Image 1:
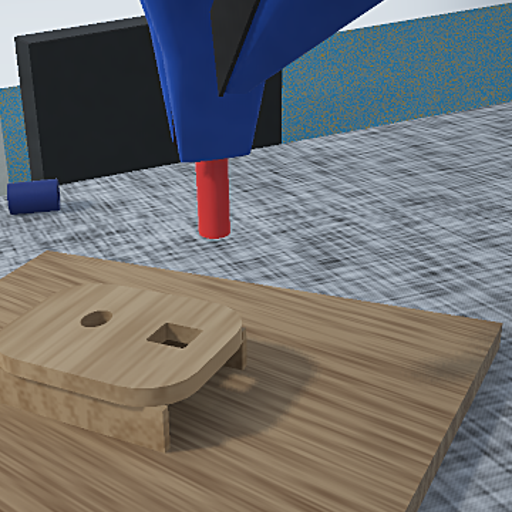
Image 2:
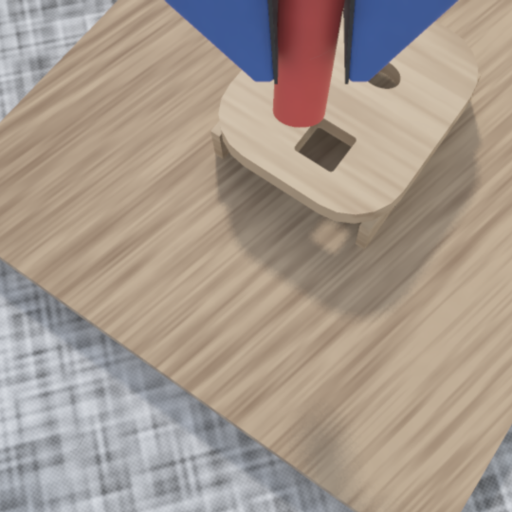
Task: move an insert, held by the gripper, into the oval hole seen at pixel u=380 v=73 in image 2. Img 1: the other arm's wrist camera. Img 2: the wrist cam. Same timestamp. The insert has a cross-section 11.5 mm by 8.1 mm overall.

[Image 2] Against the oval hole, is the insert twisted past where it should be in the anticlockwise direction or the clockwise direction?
anticlockwise
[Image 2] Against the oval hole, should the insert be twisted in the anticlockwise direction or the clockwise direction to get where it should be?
clockwise
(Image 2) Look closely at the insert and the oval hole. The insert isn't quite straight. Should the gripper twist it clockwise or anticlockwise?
clockwise
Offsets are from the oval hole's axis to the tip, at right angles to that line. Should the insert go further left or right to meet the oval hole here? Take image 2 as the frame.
right
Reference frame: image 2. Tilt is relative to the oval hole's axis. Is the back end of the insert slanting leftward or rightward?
It slants rightward.
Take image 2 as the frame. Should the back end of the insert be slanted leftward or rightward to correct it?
It should be slanted leftward.
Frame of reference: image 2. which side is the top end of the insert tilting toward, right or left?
right
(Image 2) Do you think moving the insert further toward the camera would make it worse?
Yes
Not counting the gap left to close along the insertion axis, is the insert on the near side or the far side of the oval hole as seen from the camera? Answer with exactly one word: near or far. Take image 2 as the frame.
near
